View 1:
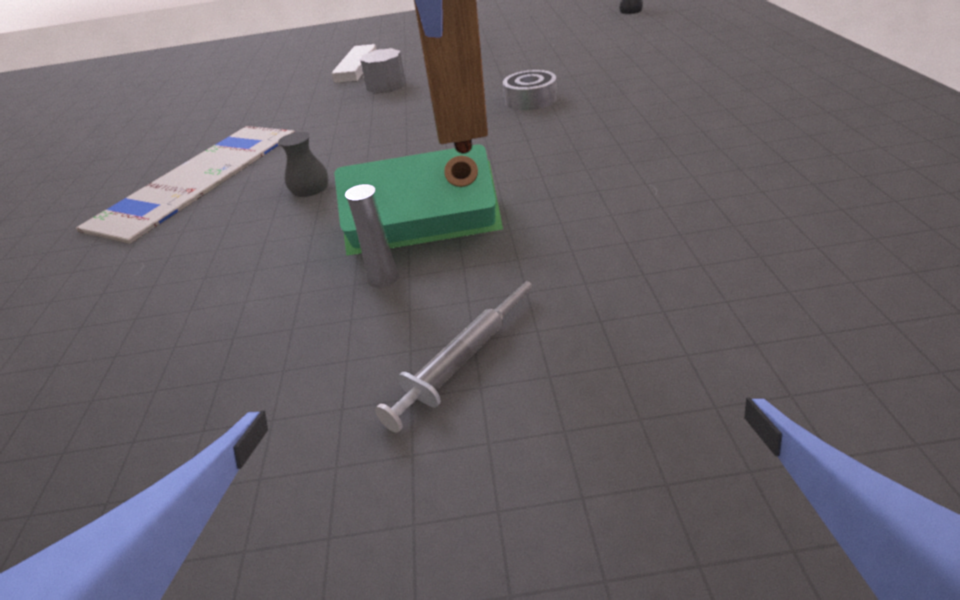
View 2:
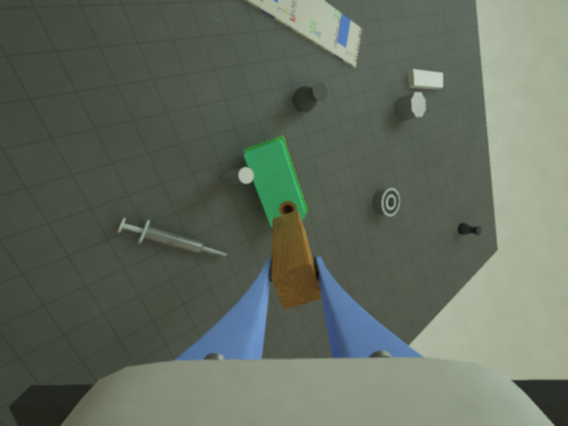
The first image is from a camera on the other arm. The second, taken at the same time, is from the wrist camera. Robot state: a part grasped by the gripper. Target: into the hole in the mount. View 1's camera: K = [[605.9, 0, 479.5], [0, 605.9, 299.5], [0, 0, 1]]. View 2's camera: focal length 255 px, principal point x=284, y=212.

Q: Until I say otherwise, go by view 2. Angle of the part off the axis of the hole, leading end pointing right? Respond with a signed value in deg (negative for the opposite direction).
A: -2

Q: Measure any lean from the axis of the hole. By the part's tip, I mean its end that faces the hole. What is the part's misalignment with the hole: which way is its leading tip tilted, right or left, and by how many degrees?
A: Left, 2 degrees

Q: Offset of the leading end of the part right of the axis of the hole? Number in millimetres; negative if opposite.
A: 1

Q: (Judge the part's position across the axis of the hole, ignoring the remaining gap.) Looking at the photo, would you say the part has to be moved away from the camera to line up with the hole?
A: No

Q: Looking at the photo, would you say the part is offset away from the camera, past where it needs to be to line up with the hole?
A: Yes

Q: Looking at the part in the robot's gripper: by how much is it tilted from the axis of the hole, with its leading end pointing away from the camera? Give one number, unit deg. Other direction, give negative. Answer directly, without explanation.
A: 2

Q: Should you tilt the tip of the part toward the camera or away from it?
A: toward
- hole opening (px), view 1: x=461, y=170
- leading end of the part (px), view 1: x=463, y=146
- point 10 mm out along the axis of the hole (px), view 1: x=459, y=159
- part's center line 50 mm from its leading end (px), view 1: x=452, y=64
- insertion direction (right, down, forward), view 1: [0.02, 0.30, 0.95]
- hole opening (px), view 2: x=287, y=209
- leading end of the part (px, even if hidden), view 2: x=288, y=219
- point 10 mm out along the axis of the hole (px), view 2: x=287, y=213
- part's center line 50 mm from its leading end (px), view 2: x=291, y=243
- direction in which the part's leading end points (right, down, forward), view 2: [-0.02, -0.27, 0.96]
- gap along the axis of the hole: 20 mm
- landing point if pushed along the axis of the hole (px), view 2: x=288, y=212
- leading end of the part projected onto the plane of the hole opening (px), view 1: x=465, y=169
